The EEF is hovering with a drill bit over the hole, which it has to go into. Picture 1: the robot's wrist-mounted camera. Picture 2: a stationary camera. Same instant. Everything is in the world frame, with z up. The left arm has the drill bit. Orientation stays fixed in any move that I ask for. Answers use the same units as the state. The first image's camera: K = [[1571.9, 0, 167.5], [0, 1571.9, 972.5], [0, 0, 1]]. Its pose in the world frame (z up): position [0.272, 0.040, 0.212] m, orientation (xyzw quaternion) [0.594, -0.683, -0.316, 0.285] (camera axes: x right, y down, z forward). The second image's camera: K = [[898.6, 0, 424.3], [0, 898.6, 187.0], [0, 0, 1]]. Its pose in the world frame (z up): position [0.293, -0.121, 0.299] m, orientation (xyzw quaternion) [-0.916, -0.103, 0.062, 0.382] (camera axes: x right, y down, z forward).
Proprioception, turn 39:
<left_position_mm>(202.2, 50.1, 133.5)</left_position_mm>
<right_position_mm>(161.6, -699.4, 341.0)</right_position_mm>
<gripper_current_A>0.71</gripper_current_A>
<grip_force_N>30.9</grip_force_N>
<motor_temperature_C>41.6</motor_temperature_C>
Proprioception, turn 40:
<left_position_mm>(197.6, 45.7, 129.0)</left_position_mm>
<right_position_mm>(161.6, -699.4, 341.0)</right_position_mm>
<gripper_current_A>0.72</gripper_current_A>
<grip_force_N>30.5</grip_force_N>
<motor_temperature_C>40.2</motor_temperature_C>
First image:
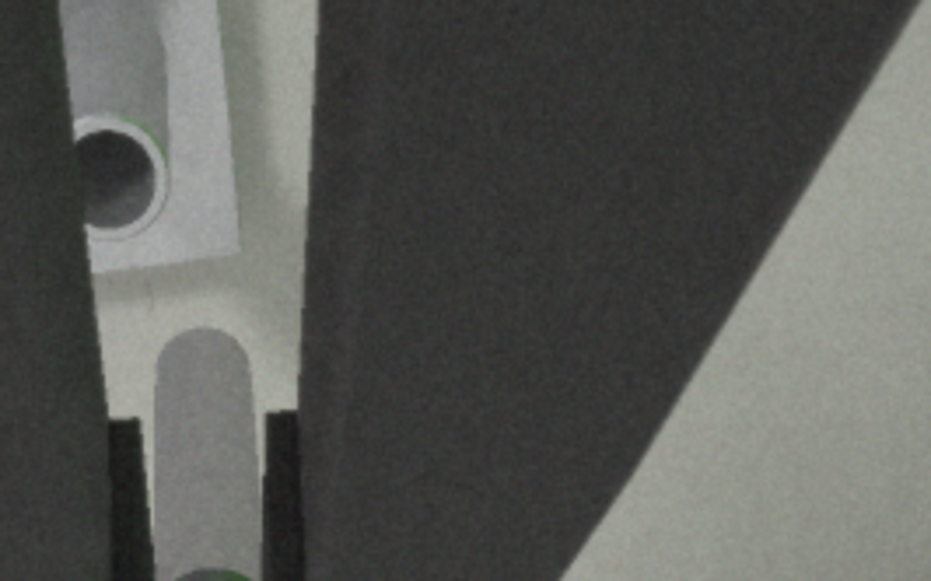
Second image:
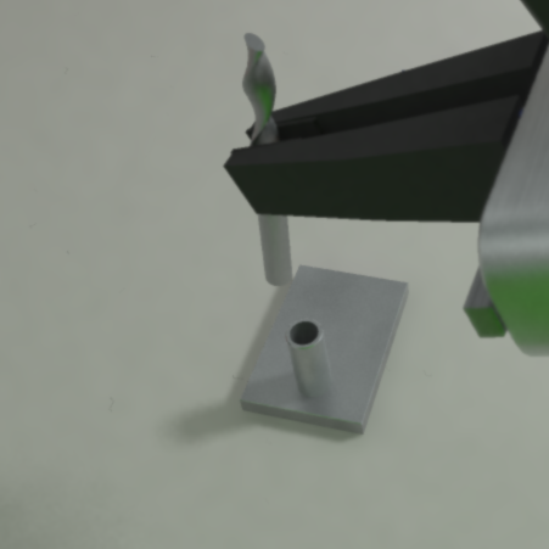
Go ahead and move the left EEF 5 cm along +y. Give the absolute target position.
(197.6, 95.7, 129.0)
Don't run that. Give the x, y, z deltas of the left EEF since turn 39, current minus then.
(-4.6, -4.4, -4.5)
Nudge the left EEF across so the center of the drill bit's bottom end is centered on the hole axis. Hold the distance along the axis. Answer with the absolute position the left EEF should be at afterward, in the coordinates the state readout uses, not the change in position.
(197.1, 54.8, 129.0)
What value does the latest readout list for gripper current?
0.72 A
